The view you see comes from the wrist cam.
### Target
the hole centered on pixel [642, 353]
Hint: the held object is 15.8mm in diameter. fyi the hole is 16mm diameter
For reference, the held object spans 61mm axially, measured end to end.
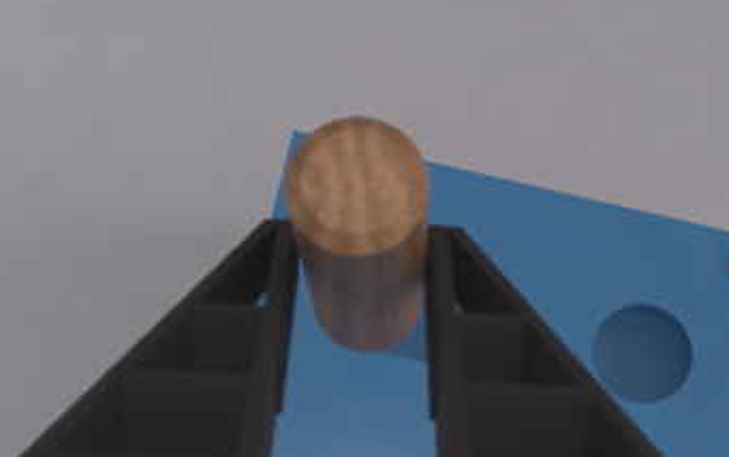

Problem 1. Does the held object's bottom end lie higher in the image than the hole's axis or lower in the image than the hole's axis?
higher
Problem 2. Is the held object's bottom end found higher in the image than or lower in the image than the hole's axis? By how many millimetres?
higher, 2.8 mm
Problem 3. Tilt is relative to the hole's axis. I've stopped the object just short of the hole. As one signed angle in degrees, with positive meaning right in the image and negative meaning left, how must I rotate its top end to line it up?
2°
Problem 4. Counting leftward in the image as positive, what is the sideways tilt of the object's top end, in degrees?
2°
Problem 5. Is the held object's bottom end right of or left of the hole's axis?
left
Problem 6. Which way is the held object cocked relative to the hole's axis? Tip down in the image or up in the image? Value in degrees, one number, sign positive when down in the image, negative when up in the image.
+1
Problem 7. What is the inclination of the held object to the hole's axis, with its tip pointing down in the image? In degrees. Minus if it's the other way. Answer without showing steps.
+1
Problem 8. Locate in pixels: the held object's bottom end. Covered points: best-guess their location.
[367, 300]
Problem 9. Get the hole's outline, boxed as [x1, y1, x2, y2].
[592, 304, 692, 403]
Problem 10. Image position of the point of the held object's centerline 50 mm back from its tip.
[358, 206]
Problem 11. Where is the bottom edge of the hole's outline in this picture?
[643, 403]
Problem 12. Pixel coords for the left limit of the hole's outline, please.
[592, 353]
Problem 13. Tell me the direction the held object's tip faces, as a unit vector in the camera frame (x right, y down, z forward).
[0.00, 0.22, 0.97]
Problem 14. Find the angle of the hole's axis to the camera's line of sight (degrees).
14 deg
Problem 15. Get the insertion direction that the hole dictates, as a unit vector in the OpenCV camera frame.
[-0.03, 0.21, 0.98]
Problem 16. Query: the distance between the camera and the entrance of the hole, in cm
26.9 cm
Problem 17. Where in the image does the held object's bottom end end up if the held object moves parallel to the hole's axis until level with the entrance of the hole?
[365, 334]
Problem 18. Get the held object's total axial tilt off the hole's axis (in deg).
2 deg
